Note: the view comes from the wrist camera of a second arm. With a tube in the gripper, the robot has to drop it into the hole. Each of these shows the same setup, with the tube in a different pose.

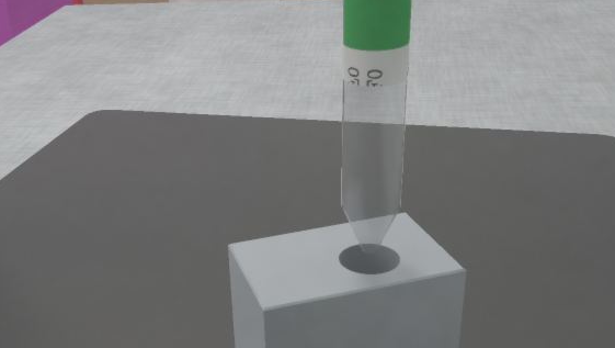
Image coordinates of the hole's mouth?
(369, 258)
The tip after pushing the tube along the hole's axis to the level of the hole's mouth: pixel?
(369, 258)
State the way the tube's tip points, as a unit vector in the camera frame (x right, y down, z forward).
[0.07, 0.87, 0.48]

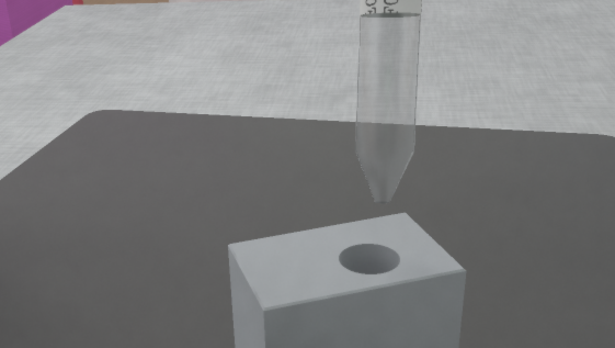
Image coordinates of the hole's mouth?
(369, 258)
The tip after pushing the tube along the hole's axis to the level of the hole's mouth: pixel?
(380, 250)
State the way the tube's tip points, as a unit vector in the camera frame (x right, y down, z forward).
[0.00, 0.98, 0.20]

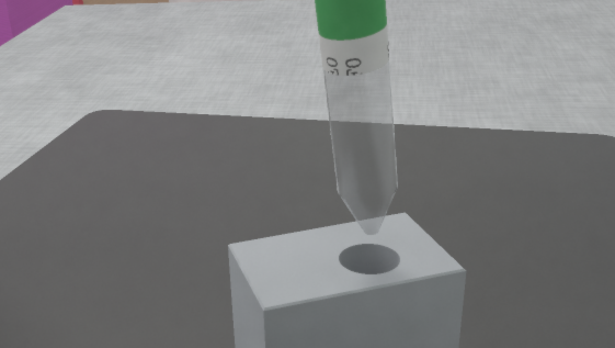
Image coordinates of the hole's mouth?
(369, 258)
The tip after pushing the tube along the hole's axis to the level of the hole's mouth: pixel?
(370, 258)
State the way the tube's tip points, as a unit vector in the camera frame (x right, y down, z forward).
[0.19, 0.81, 0.56]

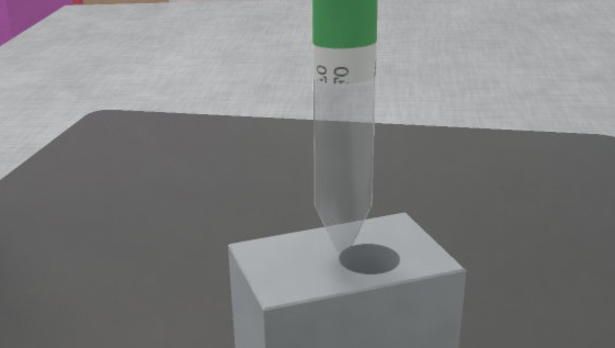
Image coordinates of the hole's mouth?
(369, 258)
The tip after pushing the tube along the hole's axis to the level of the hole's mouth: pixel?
(342, 254)
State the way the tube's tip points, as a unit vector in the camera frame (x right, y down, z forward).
[0.06, 0.90, 0.43]

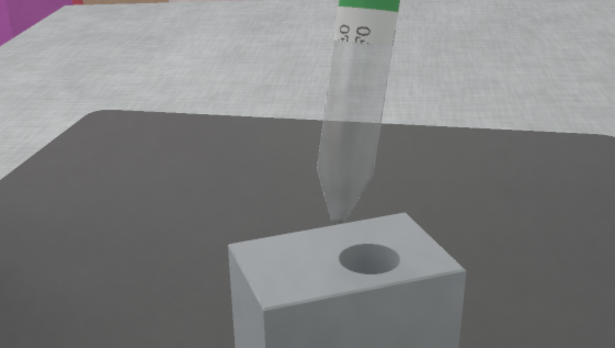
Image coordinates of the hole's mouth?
(369, 258)
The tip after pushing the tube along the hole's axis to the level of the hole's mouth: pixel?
(337, 244)
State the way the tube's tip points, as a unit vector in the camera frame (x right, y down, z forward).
[-0.10, 0.96, 0.27]

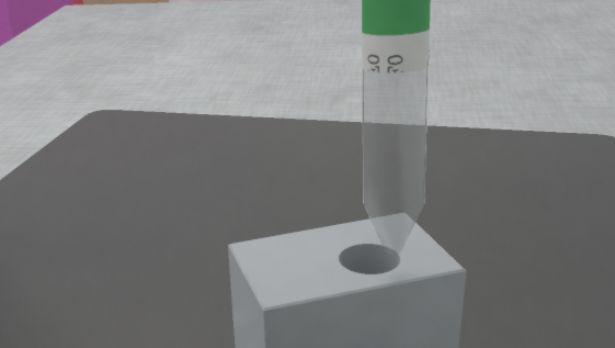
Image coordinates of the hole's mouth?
(369, 258)
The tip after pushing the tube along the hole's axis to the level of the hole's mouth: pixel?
(392, 270)
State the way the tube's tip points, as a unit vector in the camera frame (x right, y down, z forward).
[0.08, 0.92, 0.39]
